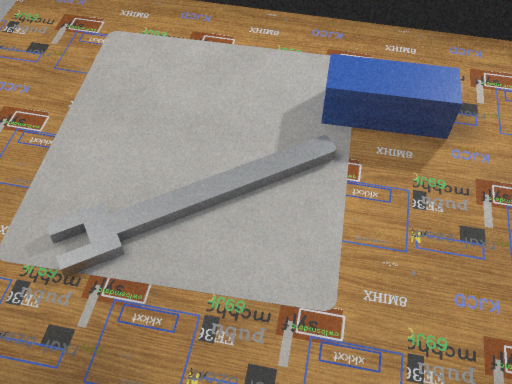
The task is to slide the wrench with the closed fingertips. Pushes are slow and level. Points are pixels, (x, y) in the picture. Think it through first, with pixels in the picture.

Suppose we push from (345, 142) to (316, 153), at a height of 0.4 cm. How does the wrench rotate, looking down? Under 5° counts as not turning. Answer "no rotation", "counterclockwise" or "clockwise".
Center of mass: (190, 199)
The line of the push goes through the center of mass.
That leaves almost no lever to turn it.
Answer: no rotation
